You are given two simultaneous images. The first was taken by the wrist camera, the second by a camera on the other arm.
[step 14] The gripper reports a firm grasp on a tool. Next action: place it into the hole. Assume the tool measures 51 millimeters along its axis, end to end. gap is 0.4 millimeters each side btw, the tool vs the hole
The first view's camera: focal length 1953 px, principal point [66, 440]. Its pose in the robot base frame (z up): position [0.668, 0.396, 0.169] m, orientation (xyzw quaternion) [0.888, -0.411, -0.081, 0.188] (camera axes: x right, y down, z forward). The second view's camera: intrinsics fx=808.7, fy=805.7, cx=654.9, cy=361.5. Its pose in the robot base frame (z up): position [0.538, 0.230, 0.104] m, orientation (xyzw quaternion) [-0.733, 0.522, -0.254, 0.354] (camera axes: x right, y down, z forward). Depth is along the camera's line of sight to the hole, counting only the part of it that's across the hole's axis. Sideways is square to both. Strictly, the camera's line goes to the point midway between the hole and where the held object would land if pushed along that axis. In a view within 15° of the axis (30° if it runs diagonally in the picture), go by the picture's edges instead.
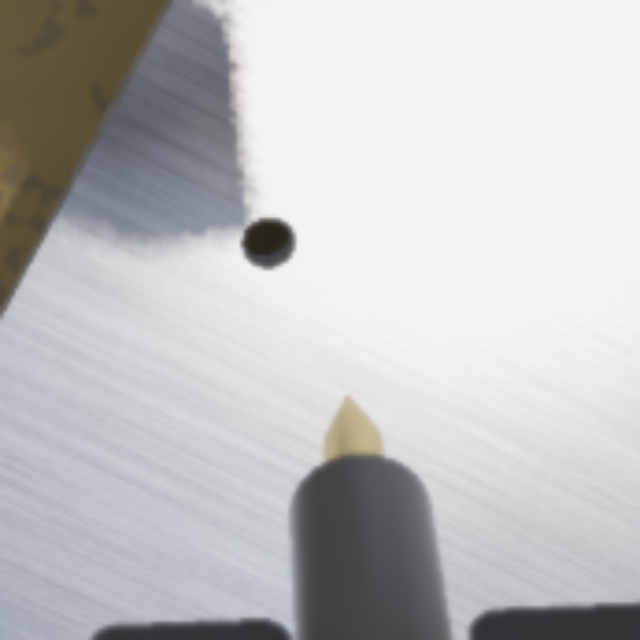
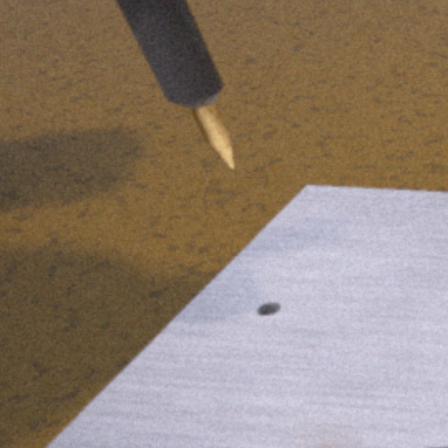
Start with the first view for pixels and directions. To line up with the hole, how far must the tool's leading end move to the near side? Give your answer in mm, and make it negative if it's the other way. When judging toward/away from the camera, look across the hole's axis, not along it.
2
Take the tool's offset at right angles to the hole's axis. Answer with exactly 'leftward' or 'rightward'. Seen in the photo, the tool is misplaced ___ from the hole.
rightward
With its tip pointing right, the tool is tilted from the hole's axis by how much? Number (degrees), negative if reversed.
7
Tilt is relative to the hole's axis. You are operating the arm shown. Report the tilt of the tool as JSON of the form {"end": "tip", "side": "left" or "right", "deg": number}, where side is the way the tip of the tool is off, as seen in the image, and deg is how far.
{"end": "tip", "side": "right", "deg": 7}
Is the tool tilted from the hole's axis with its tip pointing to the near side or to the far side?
near side
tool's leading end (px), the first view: [348, 398]
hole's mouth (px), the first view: [268, 243]
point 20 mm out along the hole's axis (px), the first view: [296, 323]
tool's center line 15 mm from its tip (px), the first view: [360, 512]
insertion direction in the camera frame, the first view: [-0.01, -0.40, 0.92]
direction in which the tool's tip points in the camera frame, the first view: [0.07, -0.51, 0.86]
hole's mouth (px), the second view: [268, 308]
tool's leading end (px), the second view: [232, 167]
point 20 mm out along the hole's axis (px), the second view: [237, 222]
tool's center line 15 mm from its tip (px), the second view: [195, 90]
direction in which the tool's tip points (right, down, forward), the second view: [0.03, 0.69, 0.73]
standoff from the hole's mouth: 31 mm
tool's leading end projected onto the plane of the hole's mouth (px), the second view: [281, 310]
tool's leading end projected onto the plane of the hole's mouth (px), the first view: [296, 259]
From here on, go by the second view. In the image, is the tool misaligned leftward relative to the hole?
No
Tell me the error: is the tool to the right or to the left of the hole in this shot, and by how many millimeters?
To the right, 2 millimeters
